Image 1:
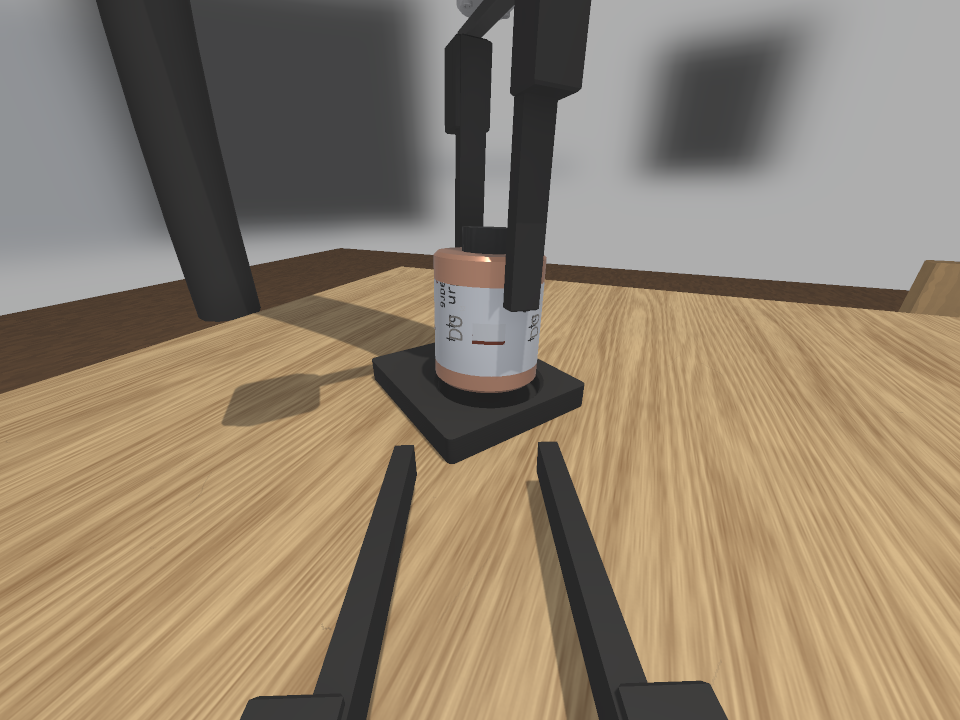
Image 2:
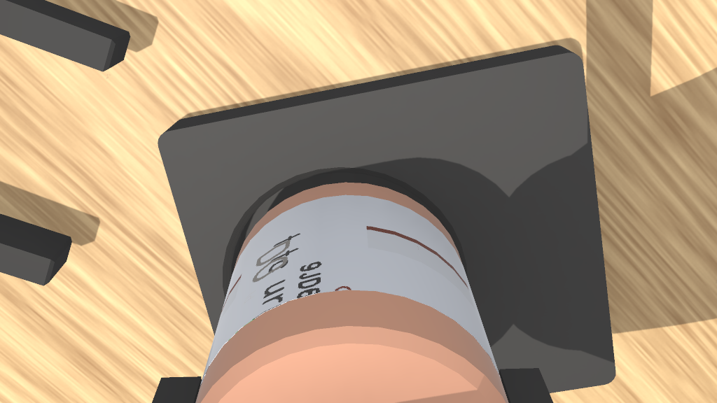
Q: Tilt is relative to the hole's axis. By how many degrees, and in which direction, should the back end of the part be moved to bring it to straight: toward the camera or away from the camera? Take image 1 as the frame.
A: 4°, toward the camera
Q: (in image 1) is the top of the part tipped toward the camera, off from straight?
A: no
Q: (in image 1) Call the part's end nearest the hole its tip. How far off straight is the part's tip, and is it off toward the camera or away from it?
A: 4°, toward the camera
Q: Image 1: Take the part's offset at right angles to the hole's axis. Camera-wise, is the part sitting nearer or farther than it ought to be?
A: farther
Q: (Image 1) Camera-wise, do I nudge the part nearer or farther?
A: nearer
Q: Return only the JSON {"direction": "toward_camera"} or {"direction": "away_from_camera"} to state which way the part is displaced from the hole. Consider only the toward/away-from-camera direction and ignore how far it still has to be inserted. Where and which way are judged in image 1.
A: {"direction": "away_from_camera"}
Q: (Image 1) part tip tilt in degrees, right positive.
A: -2
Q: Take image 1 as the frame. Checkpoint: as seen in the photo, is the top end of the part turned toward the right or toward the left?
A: right
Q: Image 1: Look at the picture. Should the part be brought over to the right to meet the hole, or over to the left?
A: right
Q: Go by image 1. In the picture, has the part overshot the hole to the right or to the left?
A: It has overshot to the left.
